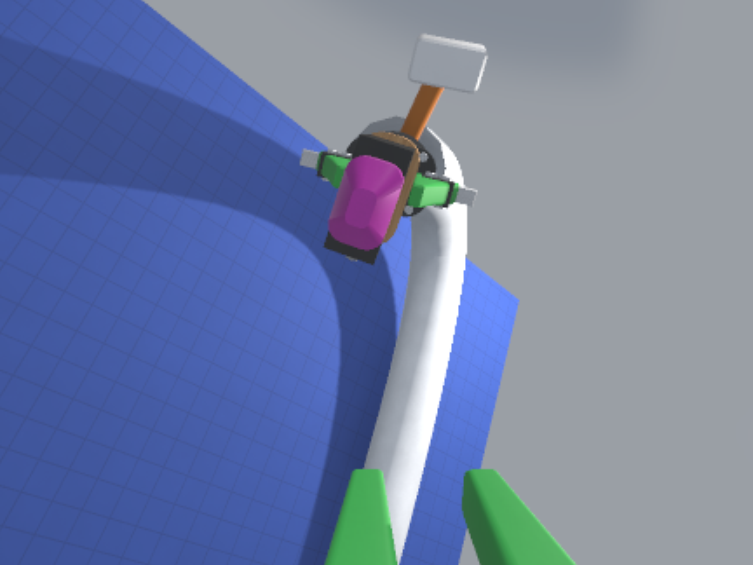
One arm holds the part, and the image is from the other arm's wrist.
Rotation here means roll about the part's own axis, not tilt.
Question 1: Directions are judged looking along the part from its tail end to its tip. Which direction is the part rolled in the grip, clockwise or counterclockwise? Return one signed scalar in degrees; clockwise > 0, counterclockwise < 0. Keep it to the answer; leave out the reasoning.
-5
